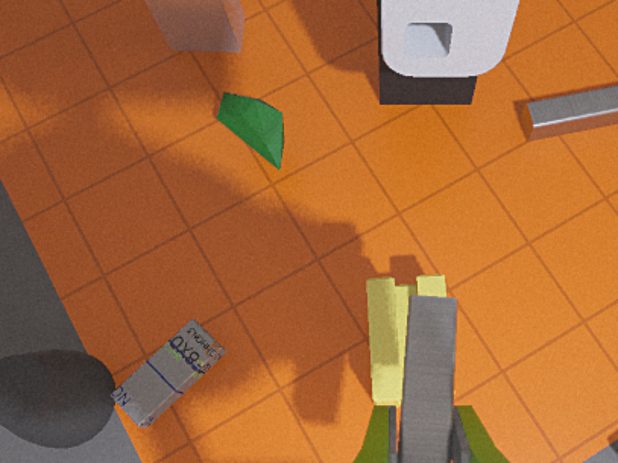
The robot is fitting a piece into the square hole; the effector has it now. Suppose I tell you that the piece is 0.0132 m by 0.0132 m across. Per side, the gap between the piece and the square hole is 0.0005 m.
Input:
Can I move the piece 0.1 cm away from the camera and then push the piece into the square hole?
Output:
No. That move goes the wrong way. Swing the piece's back end 4° right and 7° away from the camera, pivoting on its tip. Shift the piece 0.1 cm towards the camera. Then push it straight in.
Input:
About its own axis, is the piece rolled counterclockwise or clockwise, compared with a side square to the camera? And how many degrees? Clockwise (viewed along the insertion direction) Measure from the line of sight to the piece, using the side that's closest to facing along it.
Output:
clockwise, 3°
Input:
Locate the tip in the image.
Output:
(432, 305)
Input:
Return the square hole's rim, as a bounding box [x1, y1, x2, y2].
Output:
[404, 22, 453, 57]
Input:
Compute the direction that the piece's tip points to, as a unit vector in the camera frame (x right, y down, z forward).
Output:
[0.08, -0.94, 0.32]
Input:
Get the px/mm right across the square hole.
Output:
3.3
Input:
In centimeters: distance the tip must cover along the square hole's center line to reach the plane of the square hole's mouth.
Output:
8.4 cm
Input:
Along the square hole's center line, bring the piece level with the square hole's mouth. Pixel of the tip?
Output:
(427, 42)
